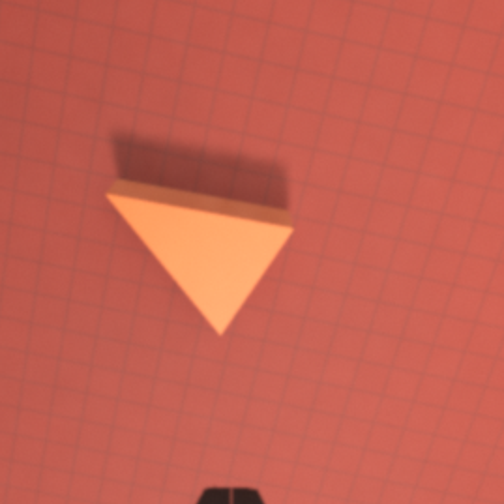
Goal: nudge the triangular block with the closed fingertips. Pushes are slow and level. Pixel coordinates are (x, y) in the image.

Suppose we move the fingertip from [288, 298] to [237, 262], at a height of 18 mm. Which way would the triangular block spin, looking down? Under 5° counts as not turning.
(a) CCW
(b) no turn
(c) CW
b
